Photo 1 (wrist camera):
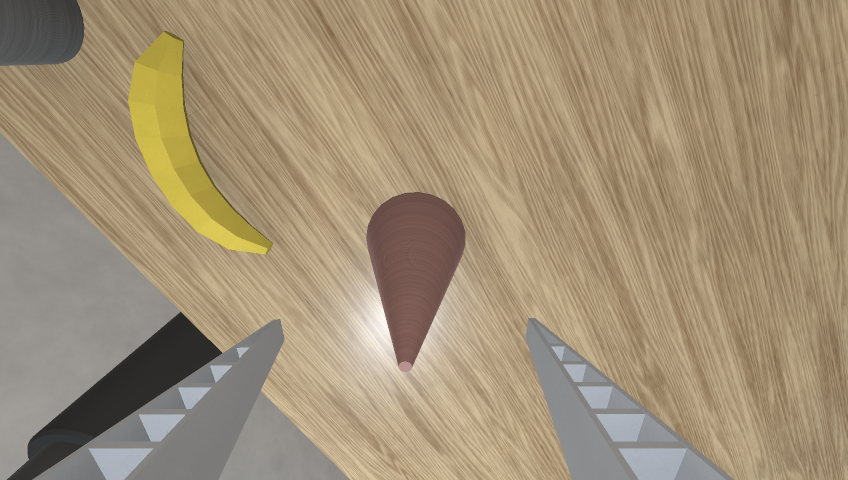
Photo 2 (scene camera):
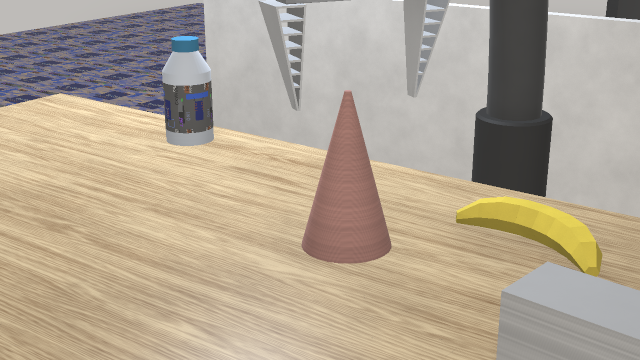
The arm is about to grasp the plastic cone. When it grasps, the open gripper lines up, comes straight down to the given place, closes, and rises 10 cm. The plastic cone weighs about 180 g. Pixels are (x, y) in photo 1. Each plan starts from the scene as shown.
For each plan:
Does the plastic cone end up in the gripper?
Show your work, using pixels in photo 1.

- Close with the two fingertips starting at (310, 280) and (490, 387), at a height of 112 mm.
Way in: clear.
The fingers overlap it by 17 mm from their tips.
Width at the pads: 14 mm
Once gripped, the pads press on it about 15° from head-on.
Weight: about 180 g
Center of mass: (414, 260), 0 mm horizontally from the middle of where it's gripped
The pads can hold that.
Answer: Yes.

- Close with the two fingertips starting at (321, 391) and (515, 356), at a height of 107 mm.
Way in: clear.
Between the pads: nothing. They close 12 mm to the side of it.
Answer: No.

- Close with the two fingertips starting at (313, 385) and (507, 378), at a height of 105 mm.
Way in: clear.
Between the pads: nothing. They close 18 mm to the side of it.
Answer: No.

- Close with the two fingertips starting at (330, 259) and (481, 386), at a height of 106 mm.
Way in: clear.
The fingers overlap it by 23 mm from their tips.
Width at the pads: 17 mm
Once gripped, the pads press on it about 15° from head-on.
Weight: about 180 g
Center of mass: (414, 260), 2 mm horizontally from the middle of where it's gripped
The pads can hold that.
Answer: Yes.

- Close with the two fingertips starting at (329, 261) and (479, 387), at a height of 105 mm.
Way in: clear.
The fingers overlap it by 24 mm from their tips.
Width at the pads: 17 mm
Once gripped, the pads press on it about 15° from head-on.
Weight: about 180 g
Center of mass: (414, 260), 0 mm horizontally from the middle of where it's gripped
The pads can hold that.
Answer: Yes.

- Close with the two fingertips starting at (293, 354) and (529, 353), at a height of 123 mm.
Way in: clear.
The fingers overlap it by 6 mm from their tips.
Width at the pads: 8 mm
Once gripped, the pads press on it about 15° from head-on.
Weight: about 180 g
Center of mass: (414, 260), 0 mm horizontally from the middle of where it's gripped
The pads can hold that.
Answer: Yes.
